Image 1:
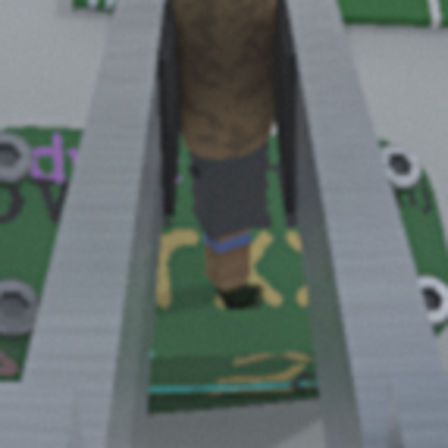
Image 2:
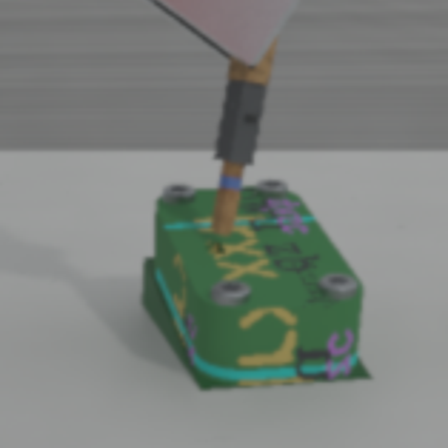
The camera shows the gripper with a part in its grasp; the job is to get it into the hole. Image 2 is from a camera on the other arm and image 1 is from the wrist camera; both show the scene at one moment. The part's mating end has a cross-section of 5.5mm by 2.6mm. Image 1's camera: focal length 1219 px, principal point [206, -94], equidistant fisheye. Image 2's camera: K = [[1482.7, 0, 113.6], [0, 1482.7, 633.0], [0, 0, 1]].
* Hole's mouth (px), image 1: [241, 296]
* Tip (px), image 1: [231, 281]
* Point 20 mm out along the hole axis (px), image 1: [295, 225]
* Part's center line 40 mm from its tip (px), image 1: [226, 44]
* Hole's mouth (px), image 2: [215, 248]
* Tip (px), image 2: [220, 234]
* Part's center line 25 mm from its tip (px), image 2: [244, 96]
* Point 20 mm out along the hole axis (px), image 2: [218, 142]
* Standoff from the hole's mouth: 2.0 mm
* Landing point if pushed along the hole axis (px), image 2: [219, 244]
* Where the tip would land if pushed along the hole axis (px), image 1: [226, 287]
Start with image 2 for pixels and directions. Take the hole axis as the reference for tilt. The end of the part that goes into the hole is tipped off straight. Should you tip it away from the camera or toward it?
away
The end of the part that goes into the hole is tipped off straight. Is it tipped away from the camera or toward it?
toward
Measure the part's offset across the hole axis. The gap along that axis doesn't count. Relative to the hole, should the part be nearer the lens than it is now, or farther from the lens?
Nearer
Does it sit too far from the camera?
Yes.
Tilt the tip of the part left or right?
Right
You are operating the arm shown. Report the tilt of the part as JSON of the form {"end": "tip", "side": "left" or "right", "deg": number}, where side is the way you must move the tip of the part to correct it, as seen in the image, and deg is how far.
{"end": "tip", "side": "right", "deg": 8}
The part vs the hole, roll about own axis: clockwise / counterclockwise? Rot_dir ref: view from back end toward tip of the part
Counterclockwise
